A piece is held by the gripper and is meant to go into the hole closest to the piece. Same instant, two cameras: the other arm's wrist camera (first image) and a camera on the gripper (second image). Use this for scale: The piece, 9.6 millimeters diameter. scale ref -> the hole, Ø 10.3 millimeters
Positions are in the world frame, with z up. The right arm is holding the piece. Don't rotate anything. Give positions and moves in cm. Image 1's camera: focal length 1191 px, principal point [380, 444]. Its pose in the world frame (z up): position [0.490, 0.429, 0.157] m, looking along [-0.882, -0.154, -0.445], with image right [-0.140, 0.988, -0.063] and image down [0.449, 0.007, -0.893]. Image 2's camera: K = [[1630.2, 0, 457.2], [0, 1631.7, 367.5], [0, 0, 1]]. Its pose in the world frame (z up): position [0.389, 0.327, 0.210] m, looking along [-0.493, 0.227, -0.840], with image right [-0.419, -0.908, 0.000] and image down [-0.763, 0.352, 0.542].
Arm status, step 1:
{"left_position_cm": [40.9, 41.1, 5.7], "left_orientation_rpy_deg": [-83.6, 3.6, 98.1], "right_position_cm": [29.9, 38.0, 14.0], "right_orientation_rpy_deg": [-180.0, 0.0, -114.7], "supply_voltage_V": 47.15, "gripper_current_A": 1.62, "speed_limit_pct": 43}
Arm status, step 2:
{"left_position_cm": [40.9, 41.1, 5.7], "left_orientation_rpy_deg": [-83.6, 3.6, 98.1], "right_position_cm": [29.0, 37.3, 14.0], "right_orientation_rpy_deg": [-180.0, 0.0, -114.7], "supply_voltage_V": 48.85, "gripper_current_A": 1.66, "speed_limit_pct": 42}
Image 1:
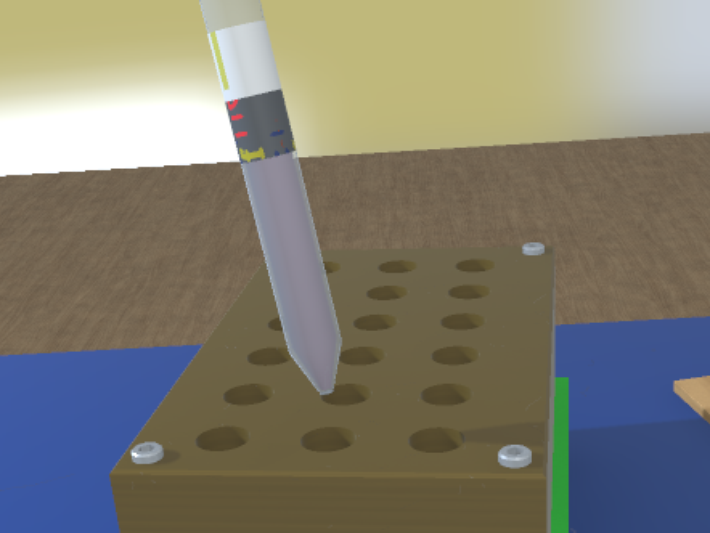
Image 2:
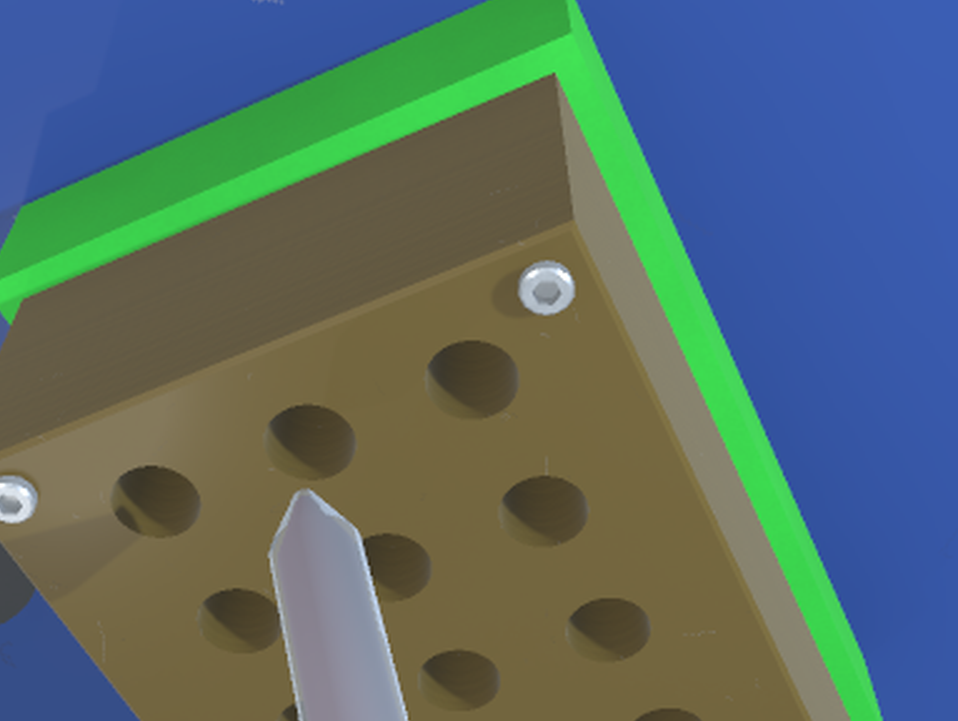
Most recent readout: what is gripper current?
1.66 A

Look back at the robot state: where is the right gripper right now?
[29.0, 37.3, 14.0]
